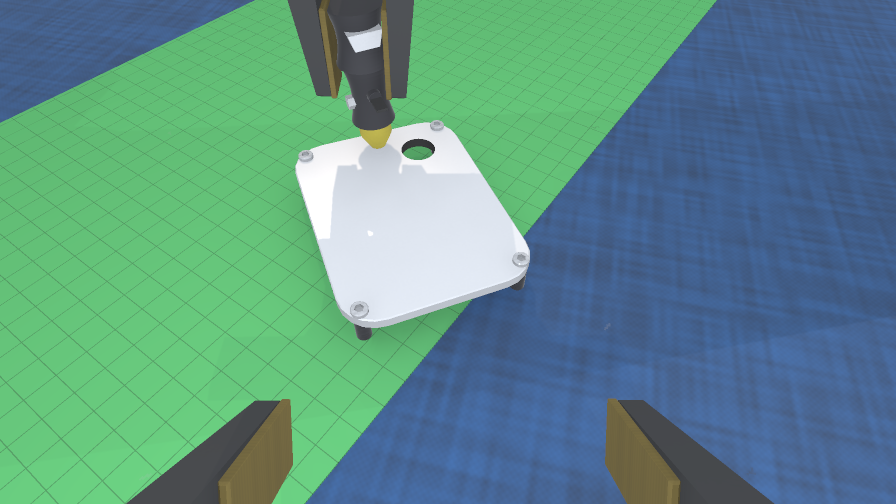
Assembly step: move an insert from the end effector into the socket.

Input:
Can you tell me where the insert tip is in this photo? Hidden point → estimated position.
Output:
(378, 143)
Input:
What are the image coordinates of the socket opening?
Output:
(418, 149)
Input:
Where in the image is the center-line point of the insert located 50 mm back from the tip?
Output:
(356, 16)
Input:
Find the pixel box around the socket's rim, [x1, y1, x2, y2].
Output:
[401, 138, 434, 160]
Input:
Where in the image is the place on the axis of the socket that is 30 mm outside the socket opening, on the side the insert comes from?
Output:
(415, 79)
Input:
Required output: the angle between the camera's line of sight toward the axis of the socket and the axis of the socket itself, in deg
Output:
51°
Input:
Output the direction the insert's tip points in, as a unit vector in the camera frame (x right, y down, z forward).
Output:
[0.04, 0.65, 0.76]
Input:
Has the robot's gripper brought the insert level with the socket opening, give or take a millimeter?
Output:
yes
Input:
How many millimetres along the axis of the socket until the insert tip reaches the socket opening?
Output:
0.6 mm
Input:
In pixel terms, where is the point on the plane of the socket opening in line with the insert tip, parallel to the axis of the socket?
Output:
(378, 145)
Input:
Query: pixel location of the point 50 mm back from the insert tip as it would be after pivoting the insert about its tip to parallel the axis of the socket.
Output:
(364, 16)
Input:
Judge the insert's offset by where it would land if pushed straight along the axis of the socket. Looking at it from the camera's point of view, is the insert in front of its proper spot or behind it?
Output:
behind
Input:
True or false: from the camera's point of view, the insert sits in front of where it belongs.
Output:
False
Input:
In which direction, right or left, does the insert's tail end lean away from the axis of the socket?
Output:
left
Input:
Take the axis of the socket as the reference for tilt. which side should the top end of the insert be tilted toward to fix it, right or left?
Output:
right
